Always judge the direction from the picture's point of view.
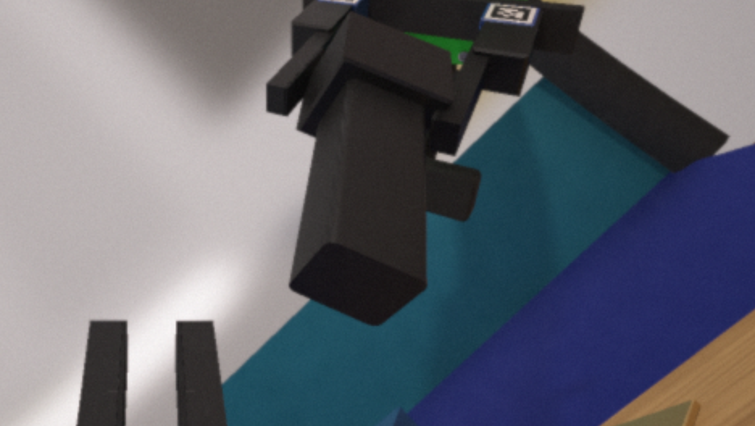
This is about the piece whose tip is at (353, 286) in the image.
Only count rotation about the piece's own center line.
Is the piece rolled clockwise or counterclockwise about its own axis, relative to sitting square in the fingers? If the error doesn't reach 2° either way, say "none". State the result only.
clockwise
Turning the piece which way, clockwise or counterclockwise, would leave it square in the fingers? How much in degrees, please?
counterclockwise, 26.5°
